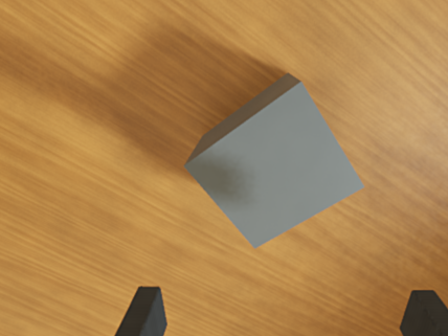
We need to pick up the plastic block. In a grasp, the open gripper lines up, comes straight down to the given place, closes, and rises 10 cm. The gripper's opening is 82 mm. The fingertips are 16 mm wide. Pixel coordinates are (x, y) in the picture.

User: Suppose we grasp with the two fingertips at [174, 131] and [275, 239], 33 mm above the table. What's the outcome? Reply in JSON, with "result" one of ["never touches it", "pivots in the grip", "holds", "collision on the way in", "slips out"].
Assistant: {"result": "holds"}
